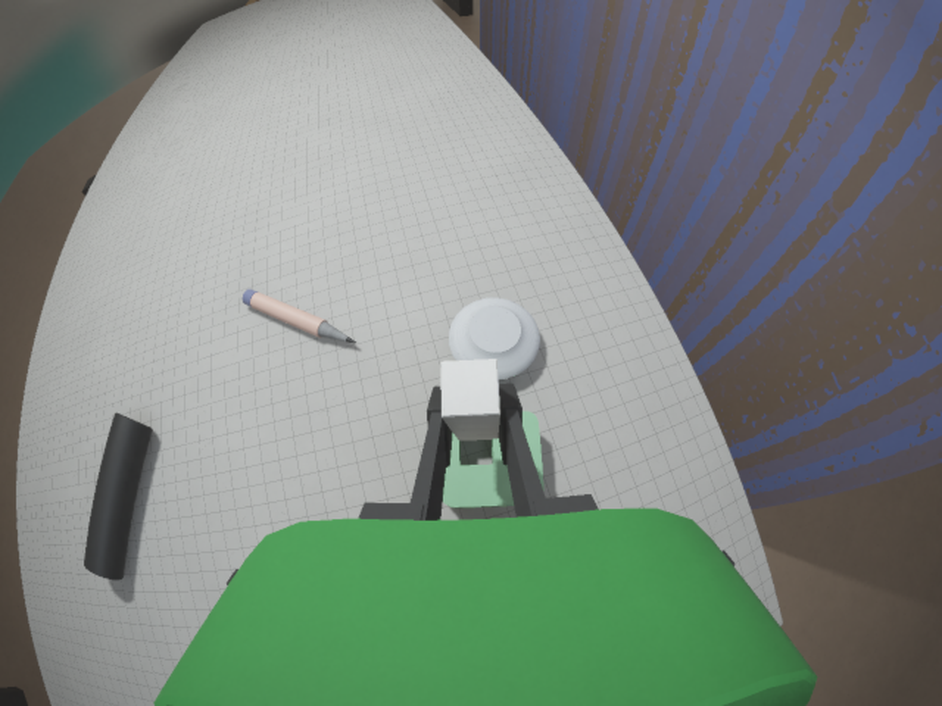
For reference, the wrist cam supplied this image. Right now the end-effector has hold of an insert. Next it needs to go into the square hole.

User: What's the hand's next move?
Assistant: Swing the insert's top 2.0° right and 5.0° up in the image, pivoting on its tip. Shift the insert 0.9 mm left and 6.4 mm down in the image. Then guide it straight in.

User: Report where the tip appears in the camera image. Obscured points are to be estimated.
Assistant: x=477, y=421

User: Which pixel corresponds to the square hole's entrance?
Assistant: x=476, y=448

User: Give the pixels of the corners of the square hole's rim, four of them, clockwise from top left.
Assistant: x=458, y=432, x=492, y=431, x=494, y=464, x=459, y=465

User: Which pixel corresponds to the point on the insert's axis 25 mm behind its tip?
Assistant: x=475, y=412

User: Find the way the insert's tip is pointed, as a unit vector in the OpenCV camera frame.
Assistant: [0.04, 0.35, 0.93]

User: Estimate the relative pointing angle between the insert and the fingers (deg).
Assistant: 32.4

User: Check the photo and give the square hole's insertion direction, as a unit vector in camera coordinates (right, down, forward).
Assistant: [0.01, 0.43, 0.90]

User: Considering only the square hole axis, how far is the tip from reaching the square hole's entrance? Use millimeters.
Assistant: Hard to tell when looking along the axis: about 39 to 64 mm. A look from the side would help.

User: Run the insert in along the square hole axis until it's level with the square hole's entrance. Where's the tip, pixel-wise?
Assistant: x=477, y=438

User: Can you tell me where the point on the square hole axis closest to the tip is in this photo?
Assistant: x=475, y=433
